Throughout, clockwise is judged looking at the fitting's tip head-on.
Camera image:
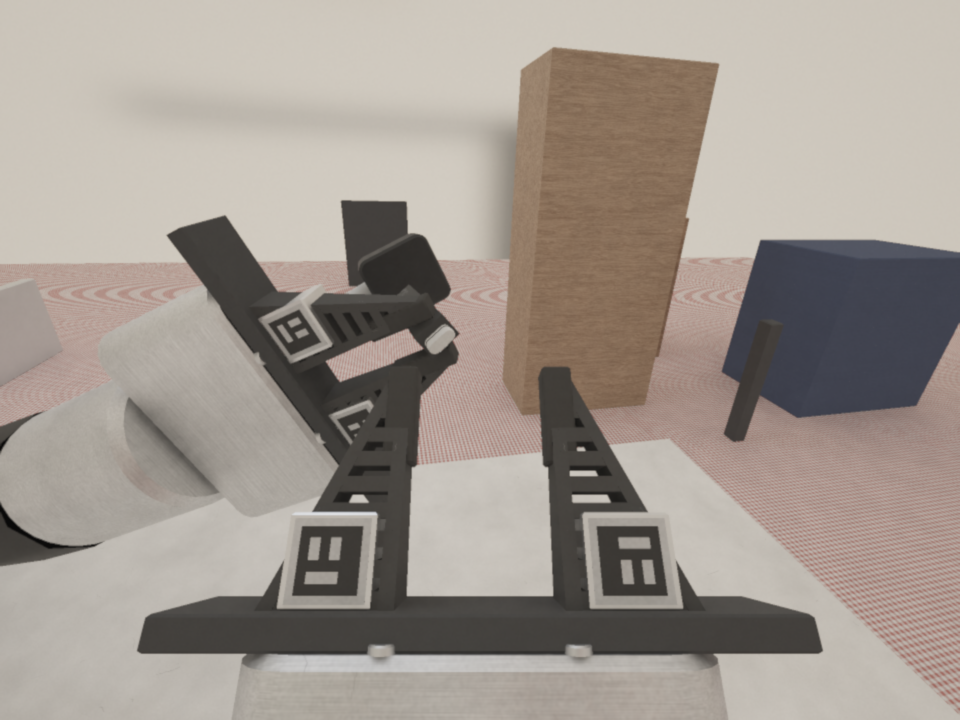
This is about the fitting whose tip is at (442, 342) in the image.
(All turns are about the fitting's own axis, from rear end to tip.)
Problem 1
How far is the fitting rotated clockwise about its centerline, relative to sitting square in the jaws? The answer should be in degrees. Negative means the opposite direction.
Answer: -14
